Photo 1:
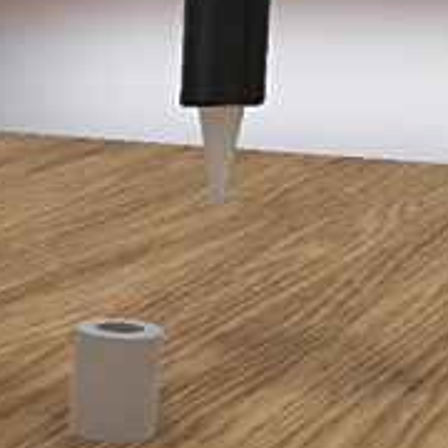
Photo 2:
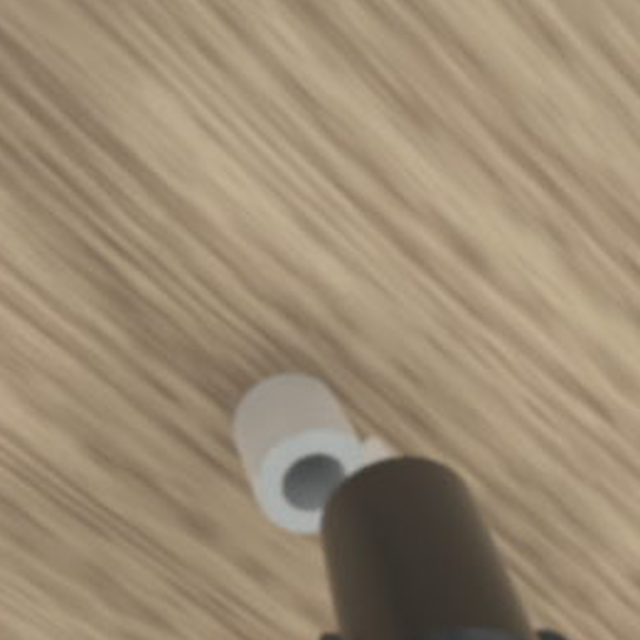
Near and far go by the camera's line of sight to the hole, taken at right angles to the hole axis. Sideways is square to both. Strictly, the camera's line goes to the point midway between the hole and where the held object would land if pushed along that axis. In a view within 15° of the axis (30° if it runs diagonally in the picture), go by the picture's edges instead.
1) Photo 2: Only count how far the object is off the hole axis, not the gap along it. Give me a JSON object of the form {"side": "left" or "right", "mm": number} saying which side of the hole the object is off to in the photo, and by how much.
{"side": "right", "mm": 11}
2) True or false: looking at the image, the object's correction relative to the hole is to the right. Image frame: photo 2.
False
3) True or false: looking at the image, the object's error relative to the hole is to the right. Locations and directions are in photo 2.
True
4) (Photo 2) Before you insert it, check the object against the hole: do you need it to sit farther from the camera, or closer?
Farther
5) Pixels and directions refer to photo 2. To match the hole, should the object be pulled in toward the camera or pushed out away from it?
Pushed out
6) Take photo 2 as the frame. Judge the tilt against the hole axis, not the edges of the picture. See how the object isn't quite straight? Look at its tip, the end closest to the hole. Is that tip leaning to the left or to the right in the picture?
Right
